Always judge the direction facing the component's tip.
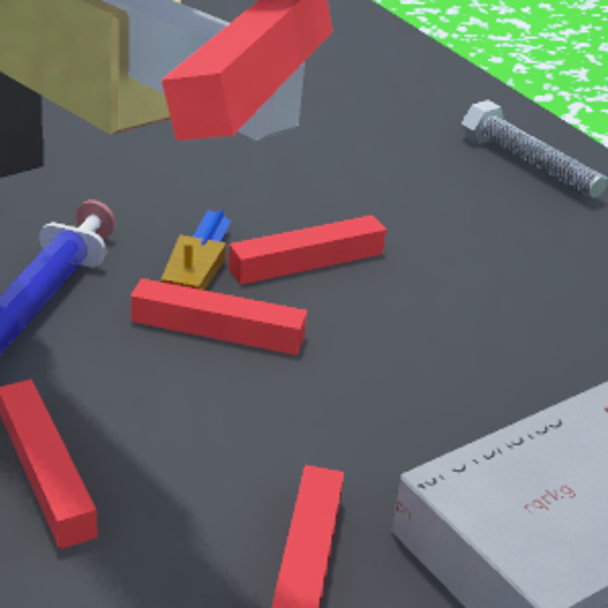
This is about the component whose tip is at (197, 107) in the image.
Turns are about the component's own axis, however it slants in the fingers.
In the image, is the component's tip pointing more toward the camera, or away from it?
Toward

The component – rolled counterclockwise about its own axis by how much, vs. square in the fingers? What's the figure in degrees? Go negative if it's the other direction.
16.5

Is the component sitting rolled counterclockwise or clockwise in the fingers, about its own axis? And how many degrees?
16.5° counterclockwise
